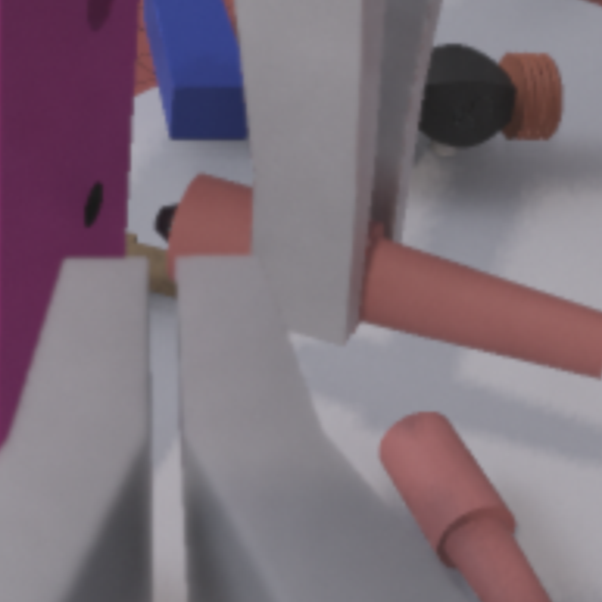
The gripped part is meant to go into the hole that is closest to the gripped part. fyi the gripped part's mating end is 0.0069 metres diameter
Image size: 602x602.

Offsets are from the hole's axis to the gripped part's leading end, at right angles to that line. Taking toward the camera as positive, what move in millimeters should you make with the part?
-3.6 mm
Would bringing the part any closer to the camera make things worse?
Yes
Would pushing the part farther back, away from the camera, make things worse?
No
